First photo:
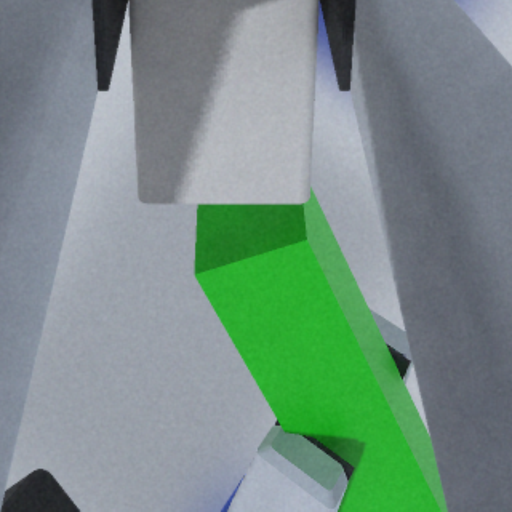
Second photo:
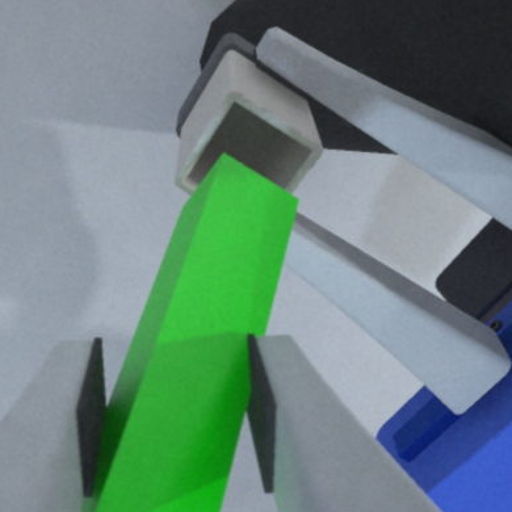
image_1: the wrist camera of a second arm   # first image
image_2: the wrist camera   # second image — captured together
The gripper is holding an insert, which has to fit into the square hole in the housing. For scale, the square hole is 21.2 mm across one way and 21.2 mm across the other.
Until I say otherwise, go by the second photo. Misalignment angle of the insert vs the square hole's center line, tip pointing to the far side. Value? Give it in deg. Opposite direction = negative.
-17.5

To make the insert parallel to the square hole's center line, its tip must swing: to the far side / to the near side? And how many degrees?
17.5 degrees to the far side

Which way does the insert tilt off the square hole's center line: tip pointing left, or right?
right

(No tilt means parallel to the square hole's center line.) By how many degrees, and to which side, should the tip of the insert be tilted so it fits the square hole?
14.7° to the left

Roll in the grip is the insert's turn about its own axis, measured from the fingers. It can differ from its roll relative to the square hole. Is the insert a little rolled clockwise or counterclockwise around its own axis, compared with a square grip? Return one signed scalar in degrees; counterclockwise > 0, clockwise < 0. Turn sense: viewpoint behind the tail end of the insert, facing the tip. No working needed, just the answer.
-27.7

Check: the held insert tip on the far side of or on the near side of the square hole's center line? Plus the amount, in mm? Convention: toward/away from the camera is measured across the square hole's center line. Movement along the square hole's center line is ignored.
3.3 mm to the far side

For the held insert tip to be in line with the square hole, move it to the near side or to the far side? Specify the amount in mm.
3.3 mm to the near side

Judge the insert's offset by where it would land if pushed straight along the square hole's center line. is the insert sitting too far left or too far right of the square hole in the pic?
too far left
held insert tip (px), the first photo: (248, 214)
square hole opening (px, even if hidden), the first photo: (224, 152)
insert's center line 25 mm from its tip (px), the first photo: (301, 316)
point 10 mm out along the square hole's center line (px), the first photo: (224, 202)
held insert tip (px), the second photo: (238, 203)
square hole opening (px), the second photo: (247, 167)
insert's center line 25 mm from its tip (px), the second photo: (212, 286)
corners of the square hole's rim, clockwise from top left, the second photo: (234, 101), (312, 151), (259, 226), (184, 181)
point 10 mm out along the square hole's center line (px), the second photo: (249, 183)
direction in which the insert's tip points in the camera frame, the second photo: [0.26, -0.80, 0.54]
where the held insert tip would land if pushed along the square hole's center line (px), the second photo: (237, 181)
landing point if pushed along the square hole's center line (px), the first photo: (249, 152)

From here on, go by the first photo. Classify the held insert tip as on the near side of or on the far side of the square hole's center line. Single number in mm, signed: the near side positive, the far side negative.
-0.1
